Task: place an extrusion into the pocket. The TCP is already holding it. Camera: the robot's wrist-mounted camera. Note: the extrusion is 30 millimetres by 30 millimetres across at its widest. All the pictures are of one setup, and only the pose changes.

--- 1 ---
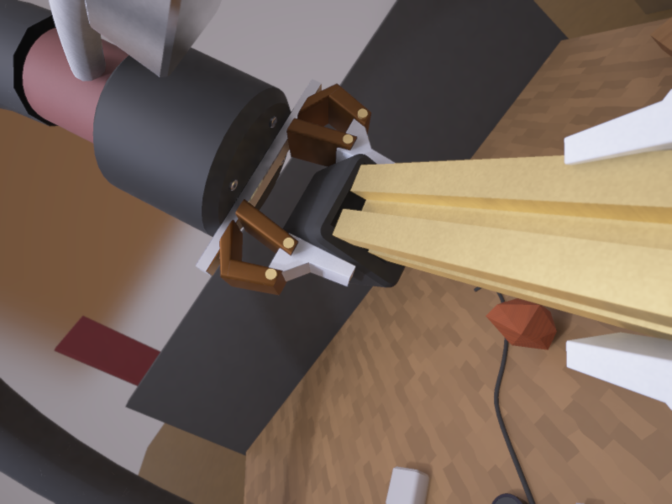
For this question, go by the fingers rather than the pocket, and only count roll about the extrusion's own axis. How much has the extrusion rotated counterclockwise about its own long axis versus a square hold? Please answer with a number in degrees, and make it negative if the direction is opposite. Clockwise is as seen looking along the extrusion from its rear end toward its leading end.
-21
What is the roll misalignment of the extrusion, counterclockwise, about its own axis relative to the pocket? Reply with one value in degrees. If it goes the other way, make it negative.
+10
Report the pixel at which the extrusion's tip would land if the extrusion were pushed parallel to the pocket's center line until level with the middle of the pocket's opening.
[364, 216]
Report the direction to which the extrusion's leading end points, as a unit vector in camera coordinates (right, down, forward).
[-0.49, -0.15, 0.86]
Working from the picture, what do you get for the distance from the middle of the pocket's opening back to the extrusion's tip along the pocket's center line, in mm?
8

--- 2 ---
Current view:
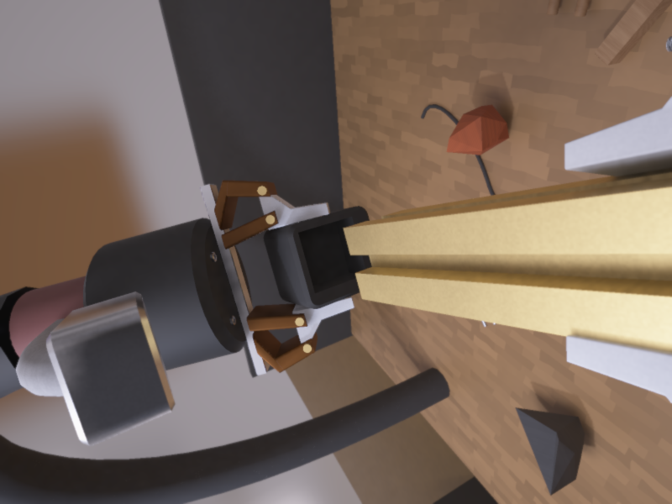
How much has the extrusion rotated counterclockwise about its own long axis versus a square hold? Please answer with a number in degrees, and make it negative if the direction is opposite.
+16
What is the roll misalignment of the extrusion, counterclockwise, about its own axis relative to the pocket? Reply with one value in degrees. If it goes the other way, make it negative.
0
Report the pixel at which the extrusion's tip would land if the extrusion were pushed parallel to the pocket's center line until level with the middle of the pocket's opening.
[334, 253]
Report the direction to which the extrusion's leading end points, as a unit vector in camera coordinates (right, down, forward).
[-0.45, 0.01, 0.89]
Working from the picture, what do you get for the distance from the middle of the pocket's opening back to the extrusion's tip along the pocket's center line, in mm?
45

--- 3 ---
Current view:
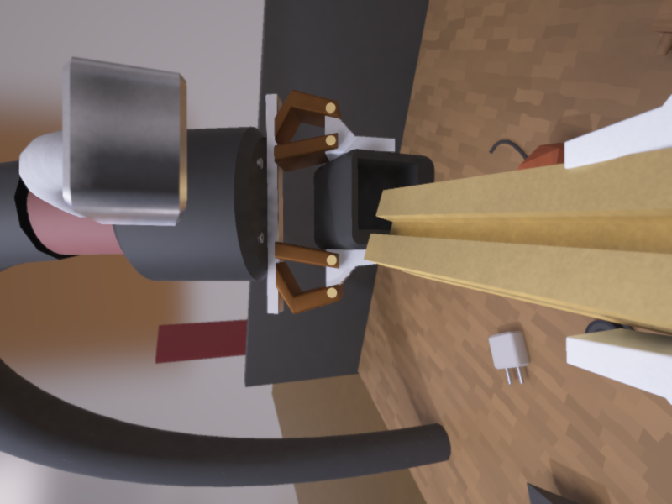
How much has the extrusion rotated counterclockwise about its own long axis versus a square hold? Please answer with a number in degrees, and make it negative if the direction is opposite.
-16
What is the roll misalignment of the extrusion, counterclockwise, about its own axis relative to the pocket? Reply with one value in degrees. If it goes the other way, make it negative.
-16
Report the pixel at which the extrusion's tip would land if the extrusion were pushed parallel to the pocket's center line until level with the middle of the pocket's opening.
[387, 236]
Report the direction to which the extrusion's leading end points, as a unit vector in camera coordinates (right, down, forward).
[-0.35, -0.07, 0.93]
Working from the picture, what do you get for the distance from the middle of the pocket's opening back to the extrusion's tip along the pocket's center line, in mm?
13

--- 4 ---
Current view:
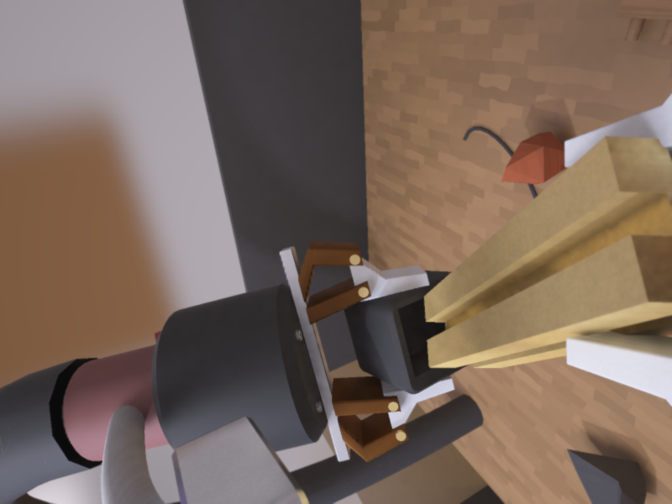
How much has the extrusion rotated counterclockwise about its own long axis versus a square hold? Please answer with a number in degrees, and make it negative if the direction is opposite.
-2
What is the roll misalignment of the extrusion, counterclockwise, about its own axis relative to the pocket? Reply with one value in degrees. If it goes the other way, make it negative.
-22
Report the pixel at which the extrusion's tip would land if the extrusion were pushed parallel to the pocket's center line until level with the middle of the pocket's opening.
[440, 326]
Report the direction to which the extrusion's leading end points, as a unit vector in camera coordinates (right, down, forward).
[-0.08, 0.34, 0.94]
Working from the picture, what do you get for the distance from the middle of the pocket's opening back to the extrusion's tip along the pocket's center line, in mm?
13

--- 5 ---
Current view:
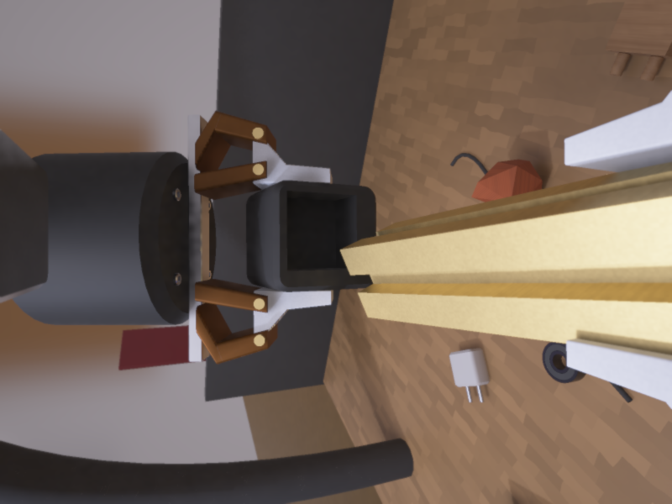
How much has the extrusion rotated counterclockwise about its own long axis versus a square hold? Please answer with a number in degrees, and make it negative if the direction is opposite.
+23
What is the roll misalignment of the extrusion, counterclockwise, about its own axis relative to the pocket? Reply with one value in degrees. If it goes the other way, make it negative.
+23
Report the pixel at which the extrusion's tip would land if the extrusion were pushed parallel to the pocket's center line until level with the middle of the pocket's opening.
[370, 267]
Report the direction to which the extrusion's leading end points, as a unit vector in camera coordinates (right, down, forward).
[-0.46, 0.07, 0.89]
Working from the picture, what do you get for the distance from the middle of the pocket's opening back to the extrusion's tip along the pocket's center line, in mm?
9

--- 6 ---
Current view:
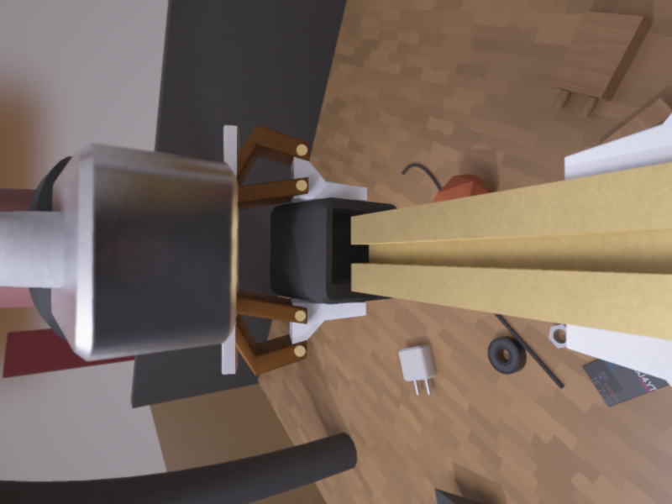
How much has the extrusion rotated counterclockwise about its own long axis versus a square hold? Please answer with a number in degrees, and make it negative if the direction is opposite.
0
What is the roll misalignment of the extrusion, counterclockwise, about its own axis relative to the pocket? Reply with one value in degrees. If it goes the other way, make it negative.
0
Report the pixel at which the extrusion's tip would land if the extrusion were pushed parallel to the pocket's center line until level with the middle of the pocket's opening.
[363, 253]
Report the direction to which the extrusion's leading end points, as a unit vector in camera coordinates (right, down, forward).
[-0.45, 0.01, 0.89]
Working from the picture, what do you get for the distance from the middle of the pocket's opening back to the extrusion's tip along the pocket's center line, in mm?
12

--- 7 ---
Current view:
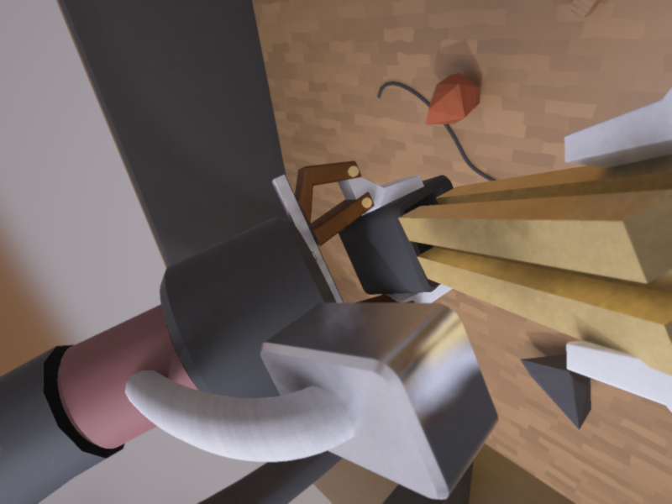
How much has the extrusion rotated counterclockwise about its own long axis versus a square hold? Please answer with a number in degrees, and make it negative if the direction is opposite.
+28
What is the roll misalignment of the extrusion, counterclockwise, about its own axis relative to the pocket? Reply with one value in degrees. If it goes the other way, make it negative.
+2
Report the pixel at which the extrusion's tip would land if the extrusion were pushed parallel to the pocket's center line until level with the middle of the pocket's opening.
[424, 235]
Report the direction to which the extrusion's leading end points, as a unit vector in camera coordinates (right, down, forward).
[-0.15, -0.08, 0.98]
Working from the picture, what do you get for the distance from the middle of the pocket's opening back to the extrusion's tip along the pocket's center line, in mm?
10

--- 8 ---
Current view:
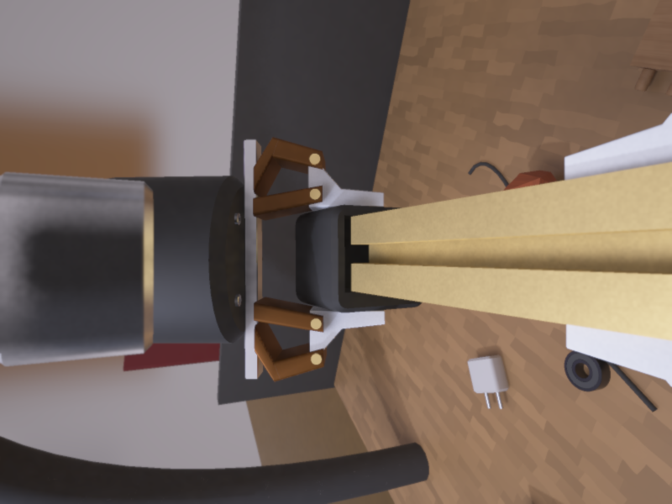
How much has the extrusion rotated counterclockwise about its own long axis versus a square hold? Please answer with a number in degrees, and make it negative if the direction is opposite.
0
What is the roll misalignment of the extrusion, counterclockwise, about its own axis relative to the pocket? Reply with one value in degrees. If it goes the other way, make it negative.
0
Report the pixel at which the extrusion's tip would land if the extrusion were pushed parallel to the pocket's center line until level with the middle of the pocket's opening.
[377, 253]
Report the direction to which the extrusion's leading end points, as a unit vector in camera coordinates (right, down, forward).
[-0.45, 0.01, 0.89]
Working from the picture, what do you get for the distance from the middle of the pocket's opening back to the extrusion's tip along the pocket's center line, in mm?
4
